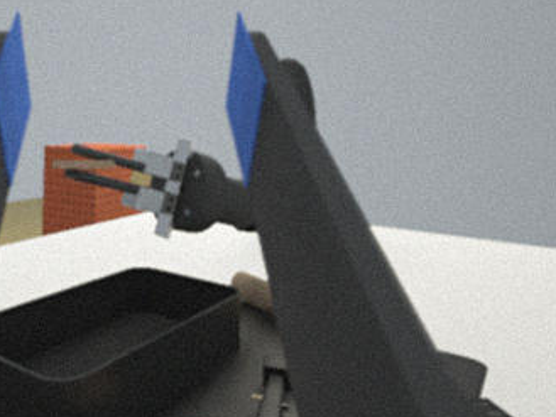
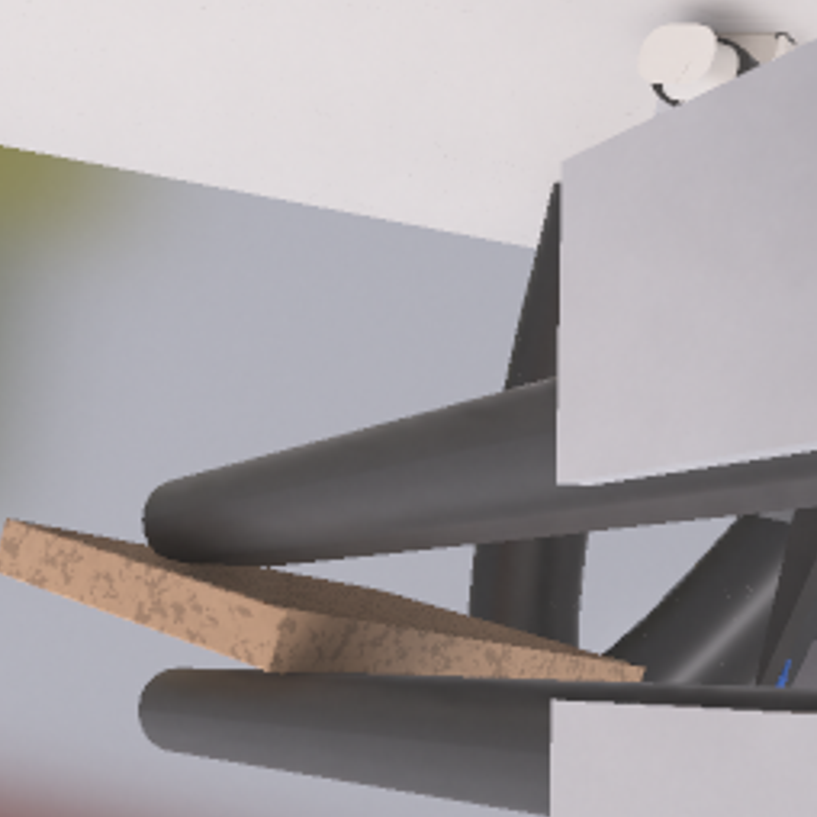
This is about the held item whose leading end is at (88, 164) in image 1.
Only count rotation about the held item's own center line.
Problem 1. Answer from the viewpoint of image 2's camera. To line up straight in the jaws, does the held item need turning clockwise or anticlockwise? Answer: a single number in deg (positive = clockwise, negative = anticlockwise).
-16
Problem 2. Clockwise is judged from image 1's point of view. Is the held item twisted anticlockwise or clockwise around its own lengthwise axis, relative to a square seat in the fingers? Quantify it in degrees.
16° anticlockwise
